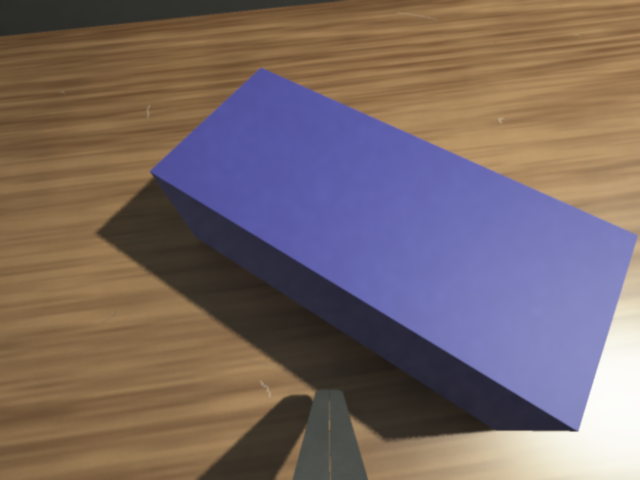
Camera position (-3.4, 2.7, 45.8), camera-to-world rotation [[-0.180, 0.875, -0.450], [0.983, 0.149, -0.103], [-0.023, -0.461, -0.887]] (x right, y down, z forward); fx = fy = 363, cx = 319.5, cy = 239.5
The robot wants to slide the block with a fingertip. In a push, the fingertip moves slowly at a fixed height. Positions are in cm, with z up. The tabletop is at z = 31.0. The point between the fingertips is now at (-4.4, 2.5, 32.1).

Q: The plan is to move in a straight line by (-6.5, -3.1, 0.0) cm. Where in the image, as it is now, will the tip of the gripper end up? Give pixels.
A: (283, 221)

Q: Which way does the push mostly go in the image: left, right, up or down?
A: up

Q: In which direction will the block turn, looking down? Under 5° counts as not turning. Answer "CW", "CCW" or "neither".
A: CW

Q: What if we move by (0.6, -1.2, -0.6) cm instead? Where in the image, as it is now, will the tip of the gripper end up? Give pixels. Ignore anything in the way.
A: (293, 406)

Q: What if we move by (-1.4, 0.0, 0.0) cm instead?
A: (335, 354)

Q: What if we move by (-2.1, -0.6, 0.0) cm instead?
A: (323, 331)
